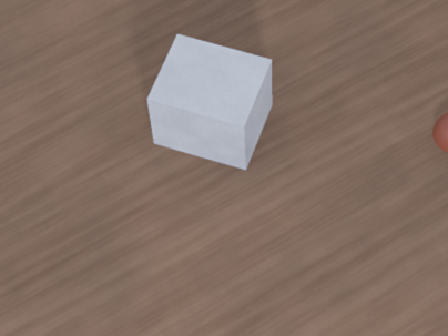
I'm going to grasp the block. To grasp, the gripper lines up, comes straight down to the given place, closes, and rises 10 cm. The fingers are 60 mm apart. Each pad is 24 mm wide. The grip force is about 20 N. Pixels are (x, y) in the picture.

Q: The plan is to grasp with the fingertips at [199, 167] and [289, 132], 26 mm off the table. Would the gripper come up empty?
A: Yes.
